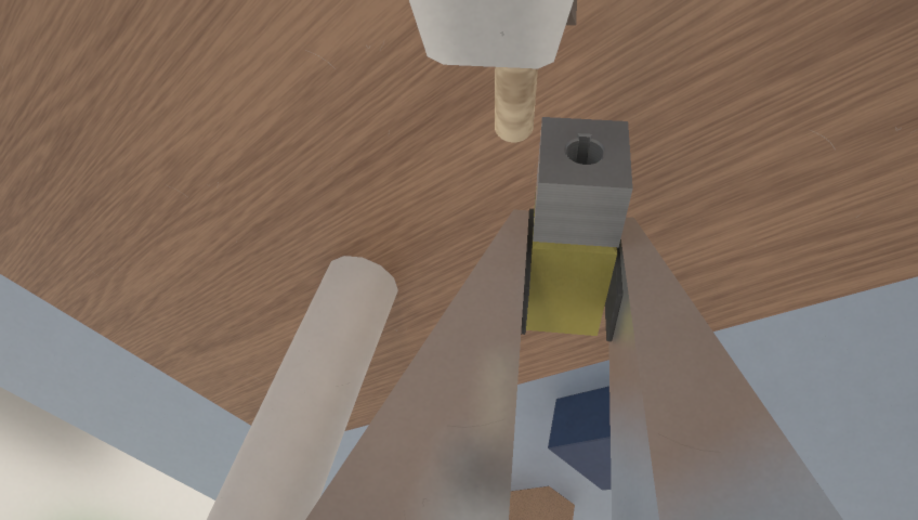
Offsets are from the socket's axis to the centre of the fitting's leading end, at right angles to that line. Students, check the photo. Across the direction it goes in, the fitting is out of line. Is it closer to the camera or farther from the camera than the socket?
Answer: Closer
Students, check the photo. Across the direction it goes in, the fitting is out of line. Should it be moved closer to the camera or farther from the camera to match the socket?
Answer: Farther
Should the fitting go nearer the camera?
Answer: No
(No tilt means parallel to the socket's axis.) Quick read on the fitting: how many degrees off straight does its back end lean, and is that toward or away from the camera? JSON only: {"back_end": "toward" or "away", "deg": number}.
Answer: {"back_end": "toward", "deg": 12}
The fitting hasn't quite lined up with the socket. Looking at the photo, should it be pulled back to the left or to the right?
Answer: It should be pulled back to the right.
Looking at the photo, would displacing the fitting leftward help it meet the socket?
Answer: No
